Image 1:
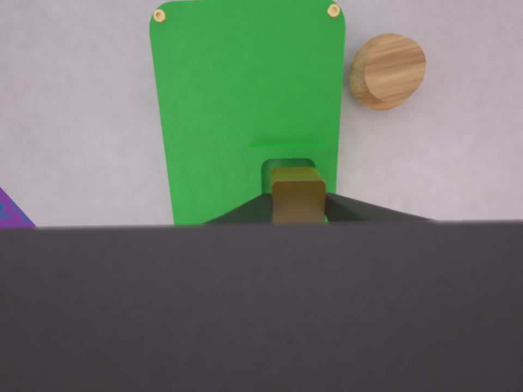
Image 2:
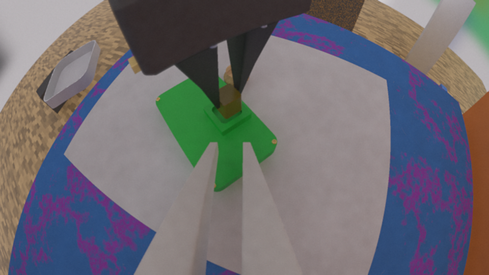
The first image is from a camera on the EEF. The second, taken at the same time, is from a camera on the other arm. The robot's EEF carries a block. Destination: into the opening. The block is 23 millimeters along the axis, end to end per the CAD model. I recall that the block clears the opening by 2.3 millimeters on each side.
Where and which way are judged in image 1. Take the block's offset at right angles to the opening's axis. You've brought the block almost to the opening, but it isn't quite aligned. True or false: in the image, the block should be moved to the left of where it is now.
True
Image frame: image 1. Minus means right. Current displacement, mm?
-1.6 mm
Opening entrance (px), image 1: (288, 185)
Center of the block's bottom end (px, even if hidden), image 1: (293, 189)
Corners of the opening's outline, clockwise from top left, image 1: (260, 158), (316, 157), (314, 209), (261, 210)
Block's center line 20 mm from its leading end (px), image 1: (297, 203)
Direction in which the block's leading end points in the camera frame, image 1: [0.01, -0.30, 0.95]
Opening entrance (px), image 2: (226, 110)
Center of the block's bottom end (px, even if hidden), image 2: (228, 108)
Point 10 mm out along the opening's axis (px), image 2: (225, 104)
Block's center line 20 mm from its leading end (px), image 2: (227, 95)
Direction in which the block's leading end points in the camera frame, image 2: [0.00, 0.44, 0.90]
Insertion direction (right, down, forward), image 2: [0.00, 0.44, 0.90]
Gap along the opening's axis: 3.3 mm
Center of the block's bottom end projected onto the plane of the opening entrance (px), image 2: (228, 110)
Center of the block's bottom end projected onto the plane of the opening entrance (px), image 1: (292, 186)
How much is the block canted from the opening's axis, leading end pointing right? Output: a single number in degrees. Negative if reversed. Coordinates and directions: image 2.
0
